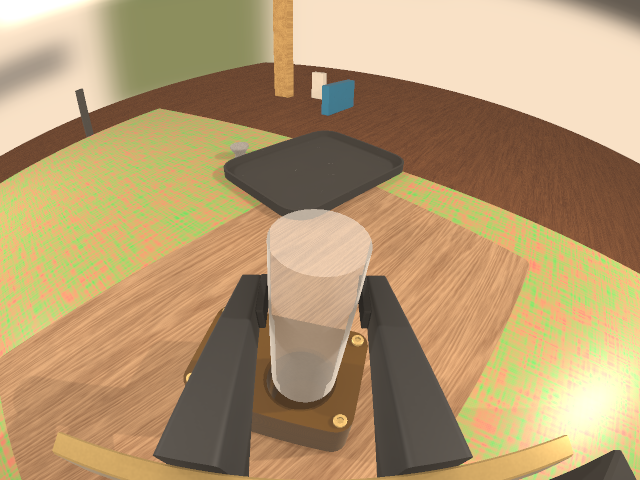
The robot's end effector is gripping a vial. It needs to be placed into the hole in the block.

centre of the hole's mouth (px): (299, 378)
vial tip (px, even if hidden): (303, 374)
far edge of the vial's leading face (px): (302, 350)
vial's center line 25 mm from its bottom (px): (307, 344)
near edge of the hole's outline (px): (301, 408)
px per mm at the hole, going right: 2.2
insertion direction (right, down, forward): [-0.02, 0.78, 0.62]
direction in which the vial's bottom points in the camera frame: [-0.09, 0.78, 0.62]
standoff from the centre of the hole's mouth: 7.3 mm
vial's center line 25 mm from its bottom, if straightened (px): (302, 343)
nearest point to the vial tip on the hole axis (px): (299, 370)
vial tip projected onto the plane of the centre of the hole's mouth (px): (304, 381)

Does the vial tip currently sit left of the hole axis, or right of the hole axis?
right

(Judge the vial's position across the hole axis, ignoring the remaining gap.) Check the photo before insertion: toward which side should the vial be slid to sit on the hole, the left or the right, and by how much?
The left, 1.8 mm

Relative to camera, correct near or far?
Far

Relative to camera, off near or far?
Near

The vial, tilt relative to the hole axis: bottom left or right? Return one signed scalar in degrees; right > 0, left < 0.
-4
